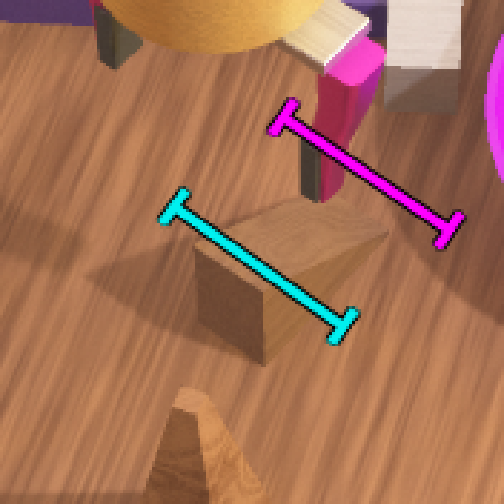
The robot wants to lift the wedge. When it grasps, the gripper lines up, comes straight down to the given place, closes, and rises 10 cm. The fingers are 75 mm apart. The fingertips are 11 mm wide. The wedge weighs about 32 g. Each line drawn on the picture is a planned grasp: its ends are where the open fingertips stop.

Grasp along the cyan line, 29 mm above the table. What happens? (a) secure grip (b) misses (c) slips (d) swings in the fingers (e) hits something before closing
a
